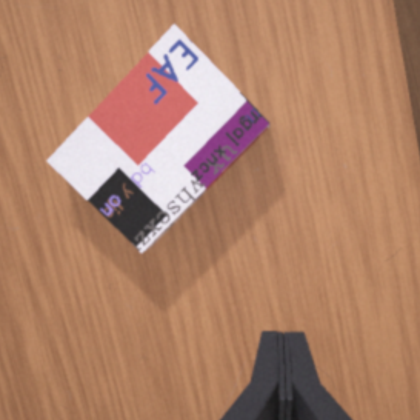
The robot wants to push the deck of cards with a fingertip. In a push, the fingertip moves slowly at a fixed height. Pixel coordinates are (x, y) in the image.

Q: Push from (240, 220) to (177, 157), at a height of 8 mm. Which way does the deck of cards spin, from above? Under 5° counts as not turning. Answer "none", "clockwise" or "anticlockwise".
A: none
